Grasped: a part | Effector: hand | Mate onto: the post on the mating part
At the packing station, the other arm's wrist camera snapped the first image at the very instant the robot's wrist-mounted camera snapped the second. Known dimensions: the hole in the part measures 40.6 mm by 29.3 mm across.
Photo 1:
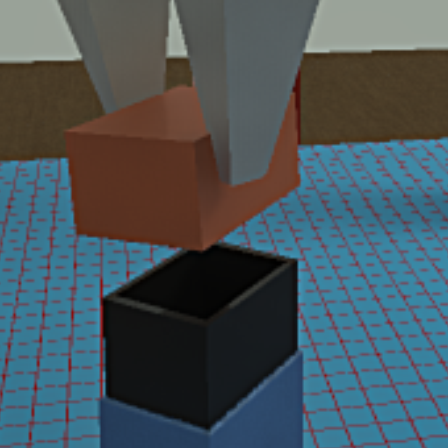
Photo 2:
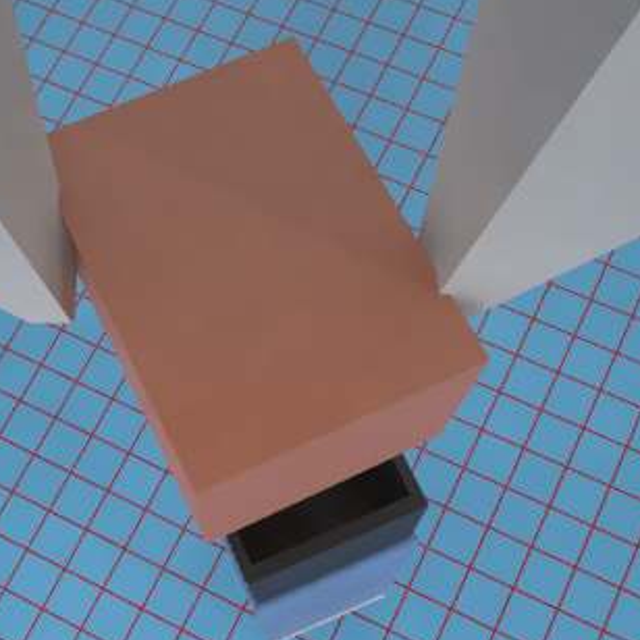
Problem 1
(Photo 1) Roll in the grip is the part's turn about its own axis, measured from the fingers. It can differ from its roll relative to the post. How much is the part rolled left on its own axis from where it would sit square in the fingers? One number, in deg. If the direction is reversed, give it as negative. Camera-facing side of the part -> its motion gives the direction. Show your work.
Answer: Across its leading end, its midline runs from (135, 203) to (255, 216)
Square in the fingers, that would run from (158, 194) to (233, 226)
So it's rolled about 26° right
=> -26
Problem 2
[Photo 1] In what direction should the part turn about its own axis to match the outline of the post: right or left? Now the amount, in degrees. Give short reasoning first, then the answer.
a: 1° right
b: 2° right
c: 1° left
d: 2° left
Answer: Across its leading end, its midline runs from (135, 203) to (255, 216)
Matched to the post, that would run from (137, 202) to (254, 217)
So it's rolled about 2° right
=> d
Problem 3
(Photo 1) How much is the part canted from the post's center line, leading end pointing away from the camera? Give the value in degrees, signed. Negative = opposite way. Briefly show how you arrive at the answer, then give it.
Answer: If it were straight, the part would be seen about 68° from end-on
It's seen about 71° from end-on
Its rear end leans 71 - 68 = 3° away from the camera, so its leading end points toward the camera
=> -3
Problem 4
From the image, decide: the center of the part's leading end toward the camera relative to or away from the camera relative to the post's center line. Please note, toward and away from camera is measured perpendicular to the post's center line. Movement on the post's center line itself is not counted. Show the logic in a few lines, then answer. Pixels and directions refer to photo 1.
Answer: Photo 1: leading end at (194, 209), post at (204, 277)
Photo 2: leading end at (248, 342), post at (281, 424)
Let g be the gap along the axis, d the offset away from photo 1's camera, and s the offset to the right in photo 1
s ≈ -2.1 mm
In photo 1 it looks 15.1 mm out along the axis: 0.91 g + 0.42 d = 15.1
In photo 2 it looks -3.2 mm across the axis (right is positive): 0.8 d - 0.6 s = -3.2
Solving: g = 19.2 mm, d = -5.6 mm
=> toward
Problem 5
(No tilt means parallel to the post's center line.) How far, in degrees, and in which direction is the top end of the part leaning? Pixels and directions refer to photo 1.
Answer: 4° to the left
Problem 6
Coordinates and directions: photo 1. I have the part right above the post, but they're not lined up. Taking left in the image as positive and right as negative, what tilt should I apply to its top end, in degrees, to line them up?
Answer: -4°
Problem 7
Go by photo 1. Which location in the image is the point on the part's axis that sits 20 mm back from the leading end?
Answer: (186, 123)
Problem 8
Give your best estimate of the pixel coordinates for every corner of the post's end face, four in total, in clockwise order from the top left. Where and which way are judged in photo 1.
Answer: (101, 298), (202, 237), (298, 259), (206, 326)
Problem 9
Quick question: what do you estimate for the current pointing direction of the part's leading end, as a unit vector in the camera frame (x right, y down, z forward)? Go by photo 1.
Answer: [0.05, 0.98, 0.21]
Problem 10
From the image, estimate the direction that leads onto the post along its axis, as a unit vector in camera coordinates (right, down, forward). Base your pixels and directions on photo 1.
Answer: [-0.02, 0.97, 0.25]
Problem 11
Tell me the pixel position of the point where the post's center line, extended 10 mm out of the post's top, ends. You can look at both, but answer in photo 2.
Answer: (279, 401)
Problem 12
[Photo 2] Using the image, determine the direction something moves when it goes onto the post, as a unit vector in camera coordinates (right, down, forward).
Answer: [0.07, 0.26, 0.96]
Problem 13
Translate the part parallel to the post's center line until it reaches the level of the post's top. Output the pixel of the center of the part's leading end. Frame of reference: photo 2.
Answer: (257, 395)
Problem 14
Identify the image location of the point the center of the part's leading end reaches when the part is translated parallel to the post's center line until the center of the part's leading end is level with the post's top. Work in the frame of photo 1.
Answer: (195, 288)
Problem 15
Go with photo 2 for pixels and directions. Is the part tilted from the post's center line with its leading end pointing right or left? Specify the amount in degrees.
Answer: left, 4°
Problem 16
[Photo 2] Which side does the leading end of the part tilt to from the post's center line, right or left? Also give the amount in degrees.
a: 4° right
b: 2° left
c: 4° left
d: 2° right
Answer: c
